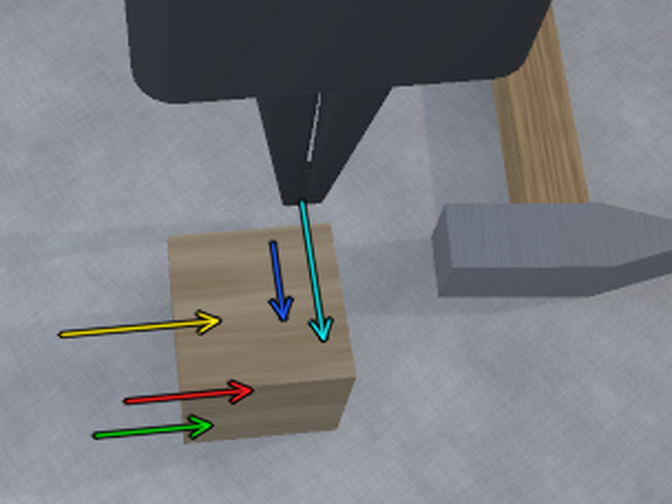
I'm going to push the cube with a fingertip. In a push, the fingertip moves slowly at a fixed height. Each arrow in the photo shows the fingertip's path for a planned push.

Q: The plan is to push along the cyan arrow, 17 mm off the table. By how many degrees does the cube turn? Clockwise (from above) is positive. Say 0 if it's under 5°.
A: 26
